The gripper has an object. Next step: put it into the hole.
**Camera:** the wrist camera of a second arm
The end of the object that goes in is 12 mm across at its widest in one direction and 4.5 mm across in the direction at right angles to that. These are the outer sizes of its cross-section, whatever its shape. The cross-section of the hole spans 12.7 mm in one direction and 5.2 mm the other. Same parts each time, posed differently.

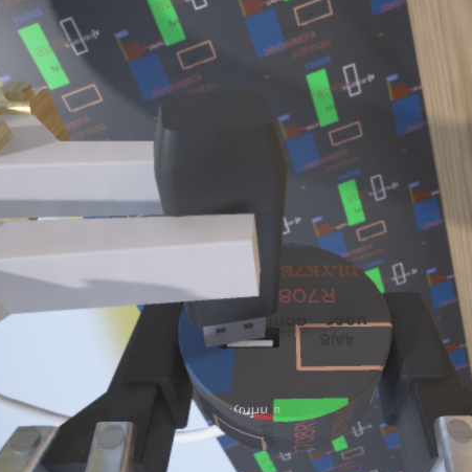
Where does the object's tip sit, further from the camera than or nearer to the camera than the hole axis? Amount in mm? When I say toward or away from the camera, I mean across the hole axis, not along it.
0.3 mm nearer
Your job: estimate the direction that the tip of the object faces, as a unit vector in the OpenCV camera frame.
[-0.07, 0.64, 0.76]
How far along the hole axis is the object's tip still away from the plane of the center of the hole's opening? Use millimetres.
3.1 mm

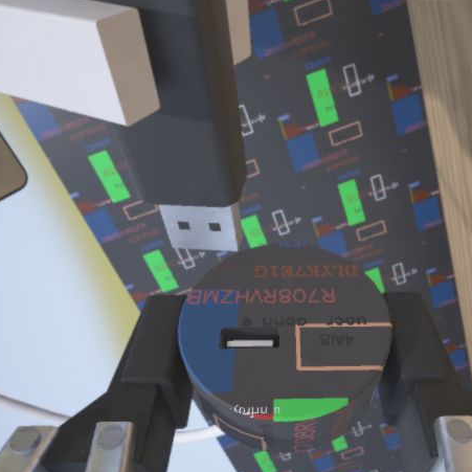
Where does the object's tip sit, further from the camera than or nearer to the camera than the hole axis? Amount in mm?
6.6 mm further
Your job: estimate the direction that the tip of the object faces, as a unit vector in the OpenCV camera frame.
[0.02, 0.69, 0.73]
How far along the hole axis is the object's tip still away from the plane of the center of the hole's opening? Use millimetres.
23.1 mm

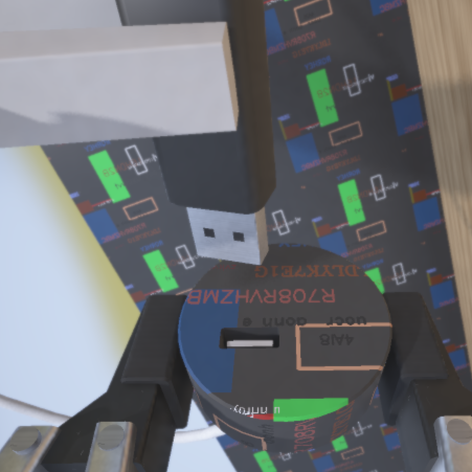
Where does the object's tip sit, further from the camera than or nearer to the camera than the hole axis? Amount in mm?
3.6 mm further
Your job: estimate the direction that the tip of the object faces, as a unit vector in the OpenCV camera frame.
[0.04, 0.77, 0.63]
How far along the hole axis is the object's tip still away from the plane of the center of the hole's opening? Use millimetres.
22.1 mm

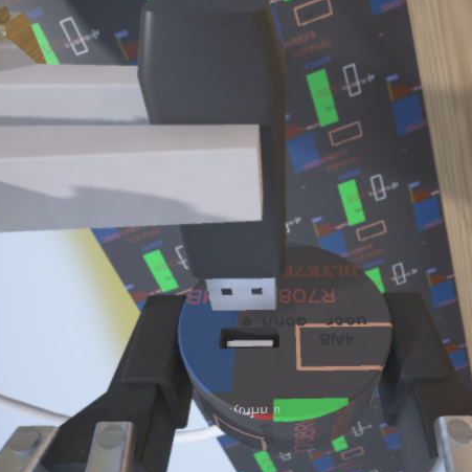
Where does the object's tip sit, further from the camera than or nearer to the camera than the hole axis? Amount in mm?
0.0 mm
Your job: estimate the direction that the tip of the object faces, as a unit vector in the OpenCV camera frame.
[-0.01, 0.69, 0.73]
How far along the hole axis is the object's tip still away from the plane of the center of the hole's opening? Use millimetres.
12.6 mm

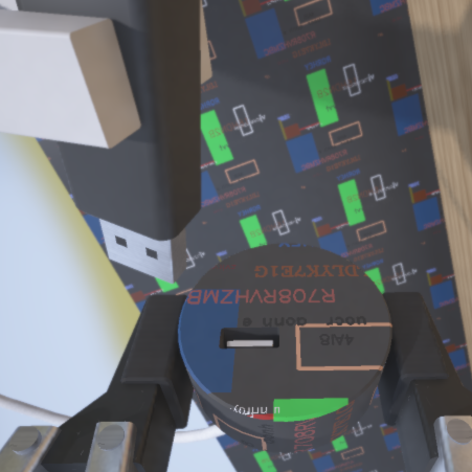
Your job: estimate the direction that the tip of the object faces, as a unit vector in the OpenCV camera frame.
[-0.16, 0.68, 0.72]
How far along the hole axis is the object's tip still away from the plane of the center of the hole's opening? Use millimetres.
24.6 mm

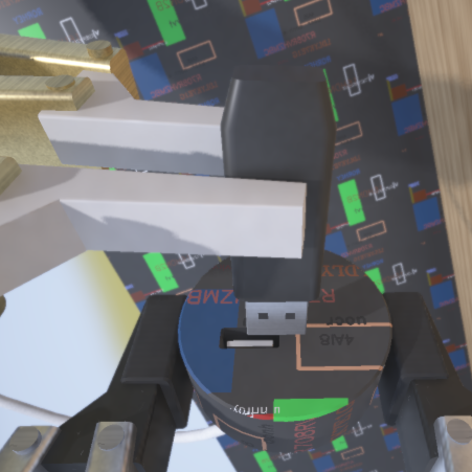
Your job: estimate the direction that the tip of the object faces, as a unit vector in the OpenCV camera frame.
[-0.03, 0.78, 0.63]
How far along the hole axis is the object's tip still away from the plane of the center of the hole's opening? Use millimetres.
3.1 mm

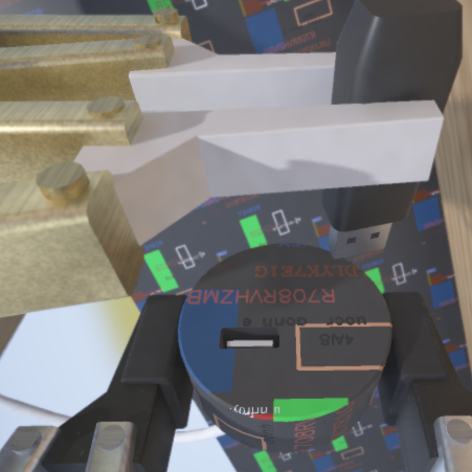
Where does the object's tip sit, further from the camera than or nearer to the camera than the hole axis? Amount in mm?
18.6 mm further
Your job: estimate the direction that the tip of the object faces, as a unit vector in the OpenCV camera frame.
[-0.01, 0.60, 0.80]
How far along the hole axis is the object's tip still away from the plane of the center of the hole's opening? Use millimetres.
10.2 mm
